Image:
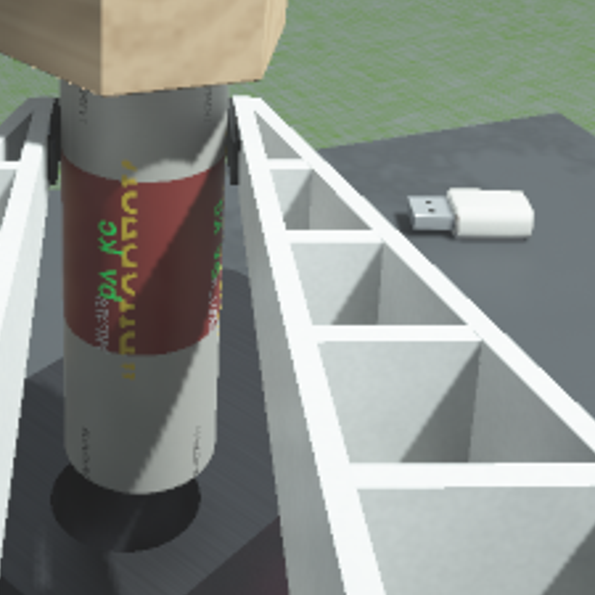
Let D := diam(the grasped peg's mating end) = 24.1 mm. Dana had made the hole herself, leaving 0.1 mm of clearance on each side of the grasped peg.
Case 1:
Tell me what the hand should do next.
Shift the grasped peg 2 mm left and 2 mm towards the camera. Then guide it straight in.
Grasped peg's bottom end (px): [139, 449]
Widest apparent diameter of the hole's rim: 150 px
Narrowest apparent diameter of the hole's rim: 107 px
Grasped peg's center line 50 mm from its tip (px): [143, 173]
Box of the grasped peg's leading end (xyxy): [77, 408, 201, 493]
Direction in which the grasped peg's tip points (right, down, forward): [-0.02, 0.94, 0.35]
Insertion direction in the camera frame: [-0.02, 0.94, 0.34]
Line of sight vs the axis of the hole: 48 degrees
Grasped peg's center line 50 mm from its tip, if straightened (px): [141, 171]
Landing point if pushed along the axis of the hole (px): [139, 486]
